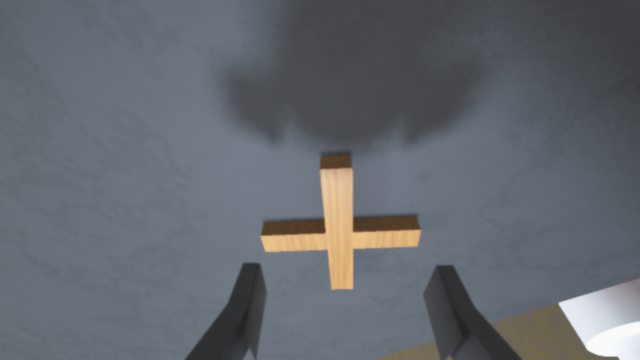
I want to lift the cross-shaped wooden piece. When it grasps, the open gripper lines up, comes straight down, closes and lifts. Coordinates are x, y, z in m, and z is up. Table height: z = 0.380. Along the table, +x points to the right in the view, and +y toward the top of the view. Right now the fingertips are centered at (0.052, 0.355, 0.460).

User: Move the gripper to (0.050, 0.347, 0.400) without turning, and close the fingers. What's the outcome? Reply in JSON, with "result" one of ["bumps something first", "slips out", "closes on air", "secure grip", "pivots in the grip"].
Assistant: {"result": "closes on air"}

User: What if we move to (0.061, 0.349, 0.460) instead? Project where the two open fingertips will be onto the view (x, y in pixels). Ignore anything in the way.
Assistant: (288, 286) and (448, 288)

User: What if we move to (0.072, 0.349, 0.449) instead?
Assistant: (313, 264) and (462, 266)

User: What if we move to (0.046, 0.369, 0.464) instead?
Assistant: (244, 267) and (426, 269)

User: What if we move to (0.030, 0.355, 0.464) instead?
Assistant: (209, 285) and (377, 288)
